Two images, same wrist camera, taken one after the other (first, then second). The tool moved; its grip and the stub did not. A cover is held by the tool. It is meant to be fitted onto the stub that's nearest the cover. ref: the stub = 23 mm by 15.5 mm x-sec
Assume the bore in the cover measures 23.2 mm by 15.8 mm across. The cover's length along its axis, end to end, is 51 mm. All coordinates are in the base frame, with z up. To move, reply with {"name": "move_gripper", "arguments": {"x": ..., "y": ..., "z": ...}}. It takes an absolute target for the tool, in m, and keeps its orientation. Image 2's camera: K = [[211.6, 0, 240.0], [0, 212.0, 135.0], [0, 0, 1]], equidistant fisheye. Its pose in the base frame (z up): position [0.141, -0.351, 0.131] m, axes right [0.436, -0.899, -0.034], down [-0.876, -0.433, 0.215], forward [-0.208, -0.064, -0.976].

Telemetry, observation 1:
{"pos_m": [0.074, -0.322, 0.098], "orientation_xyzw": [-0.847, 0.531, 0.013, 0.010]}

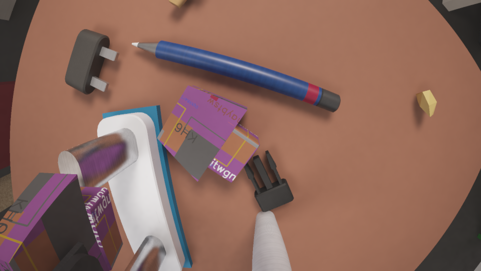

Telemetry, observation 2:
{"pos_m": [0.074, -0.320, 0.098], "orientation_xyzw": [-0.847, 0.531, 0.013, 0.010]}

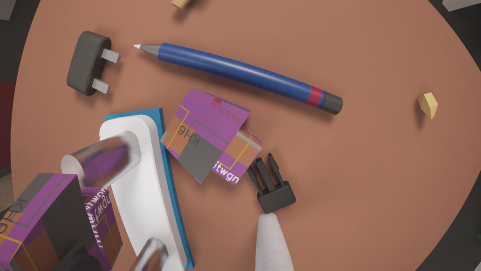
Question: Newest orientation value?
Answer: [-0.847, 0.531, 0.013, 0.010]

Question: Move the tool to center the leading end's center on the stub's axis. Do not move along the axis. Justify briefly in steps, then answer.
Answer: Now at [0.074, -0.320, 0.098]
Move by [0.009, 0.015, 0.000]
x: 0.074 + 0.009 = 0.083
y: -0.320 + 0.015 = -0.305
z: 0.098 + 0.000 = 0.098
=> {"name": "move_gripper", "arguments": {"x": 0.083, "y": -0.305, "z": 0.098}}
